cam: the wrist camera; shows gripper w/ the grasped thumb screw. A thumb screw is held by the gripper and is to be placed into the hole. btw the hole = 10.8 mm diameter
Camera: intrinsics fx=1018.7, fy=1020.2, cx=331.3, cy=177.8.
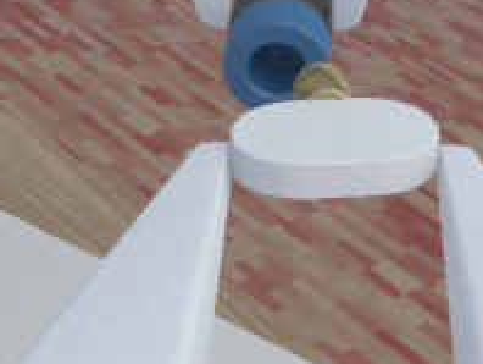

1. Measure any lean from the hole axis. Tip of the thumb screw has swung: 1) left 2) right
1
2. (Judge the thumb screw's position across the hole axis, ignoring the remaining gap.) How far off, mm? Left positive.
-8 mm
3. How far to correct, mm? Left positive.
8 mm
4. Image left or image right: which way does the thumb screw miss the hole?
Image right
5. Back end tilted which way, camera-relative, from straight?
Toward the camera.
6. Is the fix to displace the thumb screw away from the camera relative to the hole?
Yes
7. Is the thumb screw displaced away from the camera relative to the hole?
No
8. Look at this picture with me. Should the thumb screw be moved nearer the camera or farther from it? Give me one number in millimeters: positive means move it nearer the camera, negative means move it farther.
-1 mm
